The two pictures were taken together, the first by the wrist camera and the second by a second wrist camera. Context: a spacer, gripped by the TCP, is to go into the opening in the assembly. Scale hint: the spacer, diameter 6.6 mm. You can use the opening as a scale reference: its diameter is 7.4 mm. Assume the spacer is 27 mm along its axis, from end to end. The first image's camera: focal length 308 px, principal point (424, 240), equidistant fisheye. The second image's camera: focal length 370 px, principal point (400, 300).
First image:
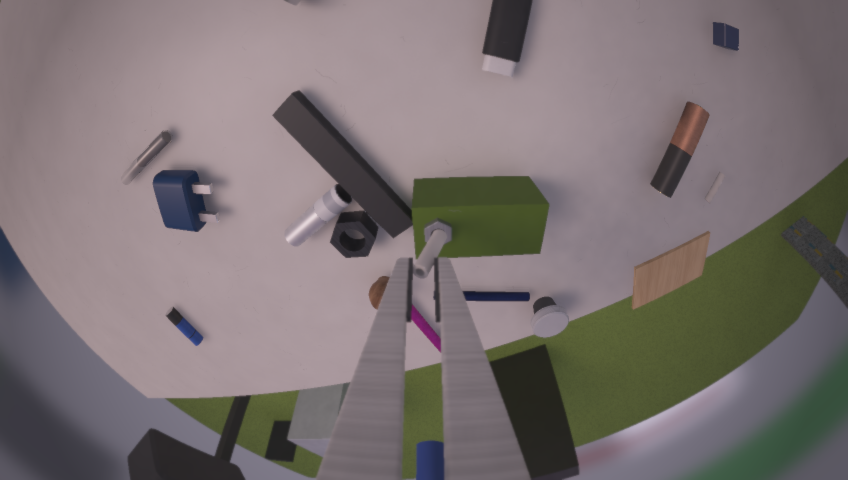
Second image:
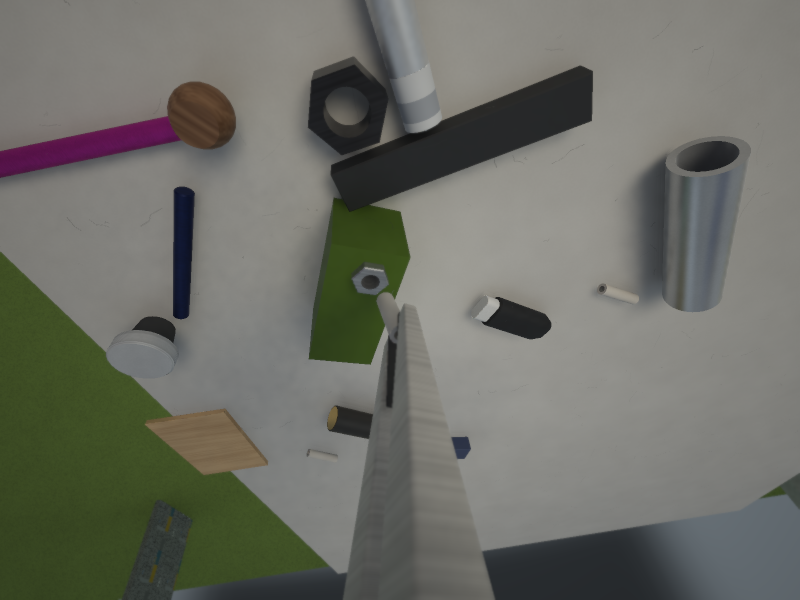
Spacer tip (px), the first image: (439, 235)
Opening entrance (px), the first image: (438, 235)
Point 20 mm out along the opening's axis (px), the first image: (439, 260)
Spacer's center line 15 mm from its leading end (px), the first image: (429, 254)
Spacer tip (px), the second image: (385, 300)
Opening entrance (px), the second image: (370, 282)
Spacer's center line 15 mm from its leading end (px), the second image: (392, 318)
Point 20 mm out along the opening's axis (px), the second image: (373, 318)
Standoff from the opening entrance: 8.8 mm
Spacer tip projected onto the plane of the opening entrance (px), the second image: (383, 285)
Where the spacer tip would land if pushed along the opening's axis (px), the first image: (439, 225)
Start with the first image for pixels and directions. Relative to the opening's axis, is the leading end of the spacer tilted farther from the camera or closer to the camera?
Farther
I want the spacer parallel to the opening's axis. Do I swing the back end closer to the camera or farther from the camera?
Farther
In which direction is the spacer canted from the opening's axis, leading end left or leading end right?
Right
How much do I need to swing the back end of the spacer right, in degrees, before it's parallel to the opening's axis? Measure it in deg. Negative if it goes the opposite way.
18.8
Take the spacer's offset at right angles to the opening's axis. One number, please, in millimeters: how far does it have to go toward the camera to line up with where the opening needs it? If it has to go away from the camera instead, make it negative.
-5.4 mm
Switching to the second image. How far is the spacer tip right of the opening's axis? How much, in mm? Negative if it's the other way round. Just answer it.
5.0
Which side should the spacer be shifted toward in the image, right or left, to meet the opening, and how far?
Left, 5.0 mm
